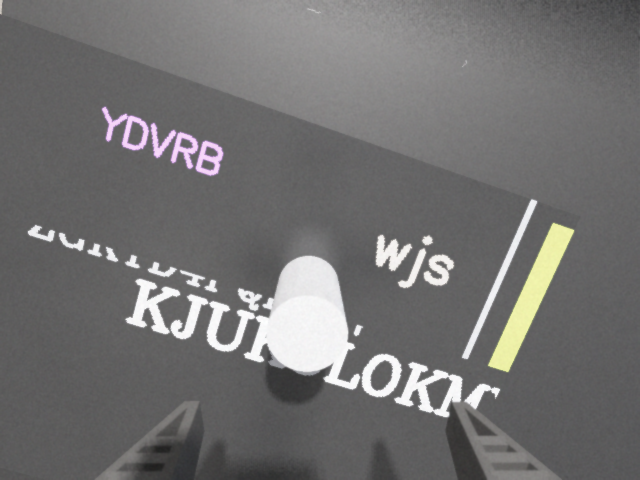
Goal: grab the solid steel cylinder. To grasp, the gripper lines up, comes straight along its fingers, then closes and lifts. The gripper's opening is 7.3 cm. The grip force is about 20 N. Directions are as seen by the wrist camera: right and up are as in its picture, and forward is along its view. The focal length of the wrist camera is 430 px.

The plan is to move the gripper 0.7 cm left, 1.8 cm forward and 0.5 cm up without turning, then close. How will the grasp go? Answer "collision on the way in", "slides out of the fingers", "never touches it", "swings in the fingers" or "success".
never touches it

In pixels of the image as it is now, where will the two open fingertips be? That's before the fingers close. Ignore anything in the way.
(197, 379) and (413, 380)

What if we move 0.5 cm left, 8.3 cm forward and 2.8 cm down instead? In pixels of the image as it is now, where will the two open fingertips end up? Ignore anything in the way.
(237, 404) and (387, 404)

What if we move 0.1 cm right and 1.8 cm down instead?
(204, 478) and (450, 478)

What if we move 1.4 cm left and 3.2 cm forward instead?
(187, 380) and (384, 381)

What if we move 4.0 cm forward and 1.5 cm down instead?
(230, 413) and (417, 413)

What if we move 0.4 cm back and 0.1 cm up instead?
(198, 417) and (451, 416)

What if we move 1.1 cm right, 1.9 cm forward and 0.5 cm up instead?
(251, 380) and (465, 380)
